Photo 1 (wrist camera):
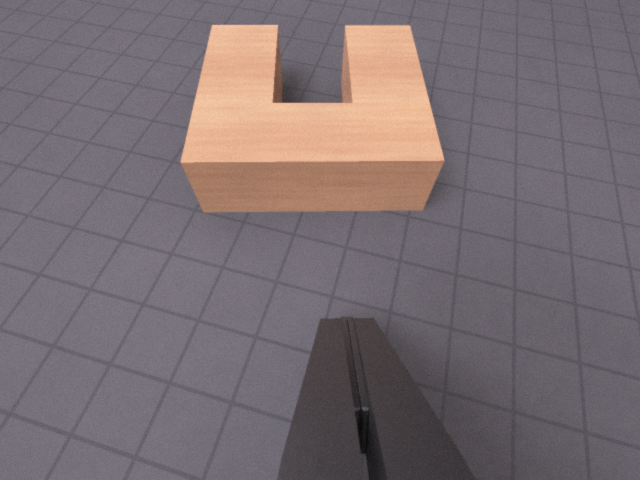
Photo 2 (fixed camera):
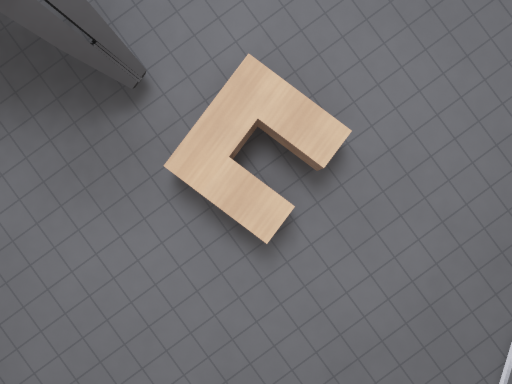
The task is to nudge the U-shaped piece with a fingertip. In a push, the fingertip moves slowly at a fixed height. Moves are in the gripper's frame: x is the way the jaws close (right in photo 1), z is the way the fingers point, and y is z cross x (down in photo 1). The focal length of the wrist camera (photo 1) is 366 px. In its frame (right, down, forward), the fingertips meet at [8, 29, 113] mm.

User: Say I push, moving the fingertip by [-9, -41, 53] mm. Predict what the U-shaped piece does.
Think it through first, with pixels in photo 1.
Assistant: The push goes from [346, 334] to [315, 168].
In photo 1, it goes mostly up.
The center of mass is at [312, 120]. Projected to the push's height, it's at [312, 128].
The push's line passes through the center of mass.
Pushing up, through the center of mass, slides it with almost no turn.
Answer: It slides along with almost no turn.
